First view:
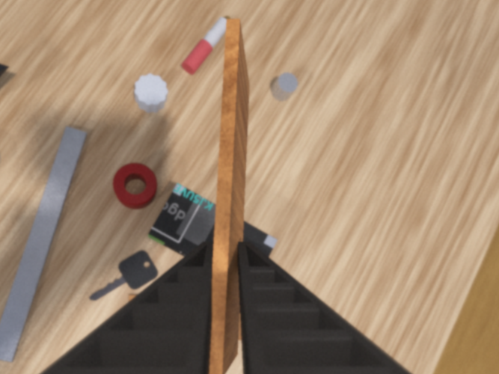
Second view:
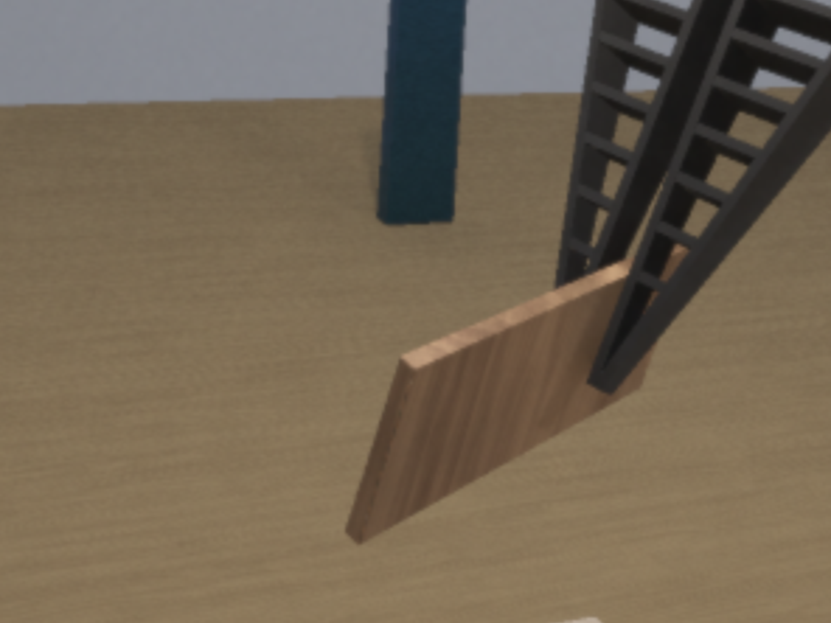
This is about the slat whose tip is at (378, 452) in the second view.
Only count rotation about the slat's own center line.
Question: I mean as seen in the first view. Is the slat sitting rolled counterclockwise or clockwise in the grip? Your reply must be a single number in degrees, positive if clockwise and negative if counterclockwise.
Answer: -7

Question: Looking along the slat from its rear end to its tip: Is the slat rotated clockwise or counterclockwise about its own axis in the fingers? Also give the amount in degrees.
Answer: 7° counterclockwise

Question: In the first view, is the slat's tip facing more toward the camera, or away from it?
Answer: away
